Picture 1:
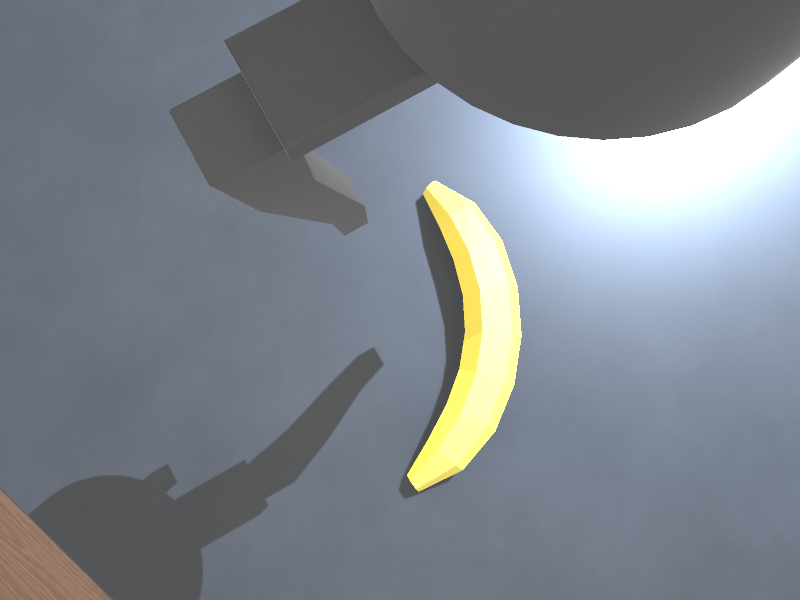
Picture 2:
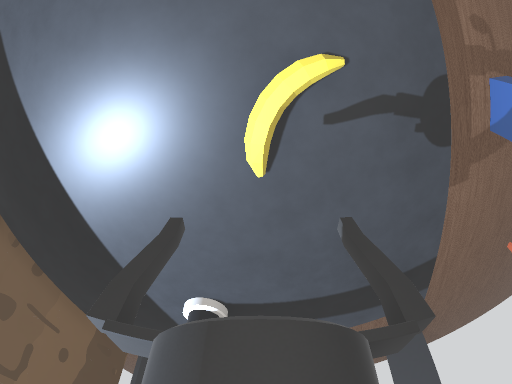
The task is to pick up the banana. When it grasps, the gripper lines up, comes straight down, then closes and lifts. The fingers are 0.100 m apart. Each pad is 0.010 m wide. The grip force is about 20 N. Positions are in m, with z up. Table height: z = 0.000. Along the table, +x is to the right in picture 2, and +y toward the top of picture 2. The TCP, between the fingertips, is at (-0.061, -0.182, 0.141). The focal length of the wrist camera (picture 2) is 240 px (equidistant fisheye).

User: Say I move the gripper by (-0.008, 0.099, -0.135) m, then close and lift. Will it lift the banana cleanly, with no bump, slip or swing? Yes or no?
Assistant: No

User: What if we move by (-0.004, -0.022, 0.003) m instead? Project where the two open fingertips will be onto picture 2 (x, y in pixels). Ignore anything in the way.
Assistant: (182, 251) and (327, 251)

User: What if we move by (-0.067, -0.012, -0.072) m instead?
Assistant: (143, 186) and (242, 185)

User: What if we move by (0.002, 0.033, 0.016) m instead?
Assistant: (170, 191) and (361, 190)

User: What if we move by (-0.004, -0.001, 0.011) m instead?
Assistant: (174, 234) and (336, 235)
